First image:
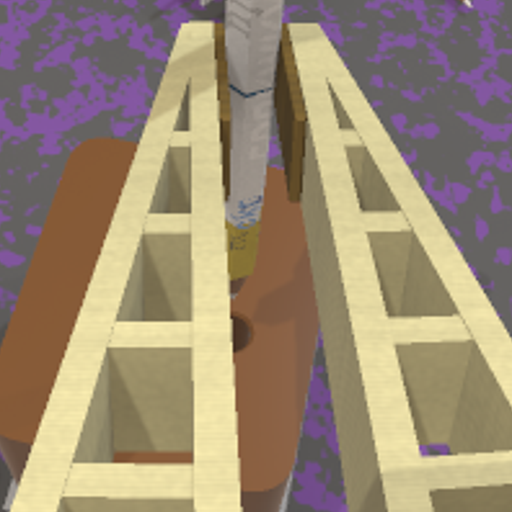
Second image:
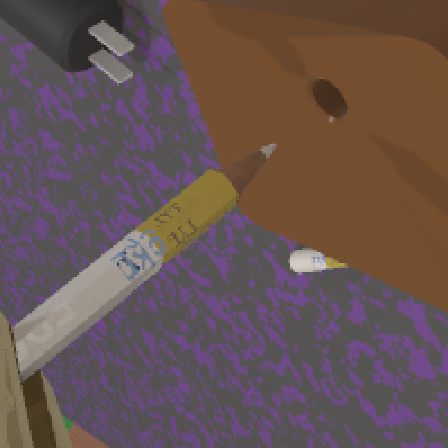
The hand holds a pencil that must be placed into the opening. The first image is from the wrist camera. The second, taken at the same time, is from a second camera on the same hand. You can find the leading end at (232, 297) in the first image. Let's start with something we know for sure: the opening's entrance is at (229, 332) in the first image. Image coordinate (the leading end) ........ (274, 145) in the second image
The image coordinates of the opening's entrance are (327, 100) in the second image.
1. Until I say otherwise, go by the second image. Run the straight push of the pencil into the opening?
Yes. It's lined up and straight, so push it straight in.
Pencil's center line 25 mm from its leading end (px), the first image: (238, 224)
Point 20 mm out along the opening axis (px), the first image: (233, 283)
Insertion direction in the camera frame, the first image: [0.00, 0.66, 0.75]
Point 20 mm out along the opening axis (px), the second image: (254, 160)
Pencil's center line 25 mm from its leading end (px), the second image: (172, 228)
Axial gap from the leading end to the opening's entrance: 15 mm
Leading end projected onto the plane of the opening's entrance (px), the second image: (328, 100)
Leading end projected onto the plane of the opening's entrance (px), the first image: (229, 333)
